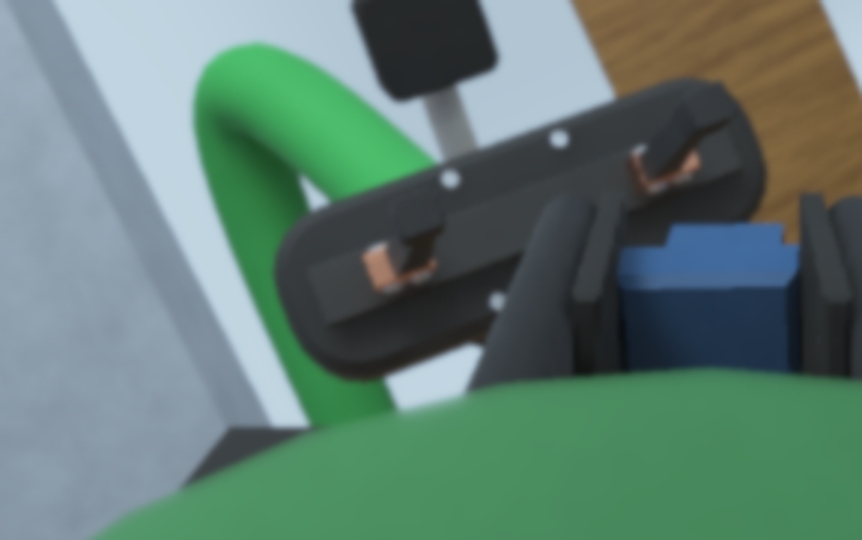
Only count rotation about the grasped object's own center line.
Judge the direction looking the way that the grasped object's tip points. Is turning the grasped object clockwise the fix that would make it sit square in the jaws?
yes
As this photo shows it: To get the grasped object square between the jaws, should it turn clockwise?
yes
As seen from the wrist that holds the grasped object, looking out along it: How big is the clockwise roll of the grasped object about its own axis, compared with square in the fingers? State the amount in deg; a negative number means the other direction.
-3
